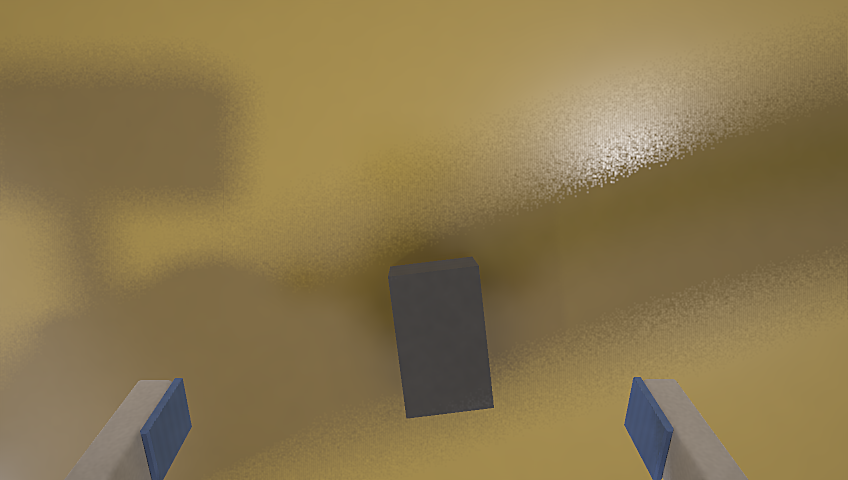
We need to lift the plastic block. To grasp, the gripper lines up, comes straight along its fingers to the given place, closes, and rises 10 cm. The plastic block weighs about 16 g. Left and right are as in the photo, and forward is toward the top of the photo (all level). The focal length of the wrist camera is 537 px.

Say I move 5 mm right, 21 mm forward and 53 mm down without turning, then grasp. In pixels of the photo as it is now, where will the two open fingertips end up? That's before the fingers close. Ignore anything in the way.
[274, 254] and [575, 255]

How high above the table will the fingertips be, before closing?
10 mm

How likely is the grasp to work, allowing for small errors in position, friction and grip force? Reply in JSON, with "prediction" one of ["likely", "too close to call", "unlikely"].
{"prediction": "too close to call"}
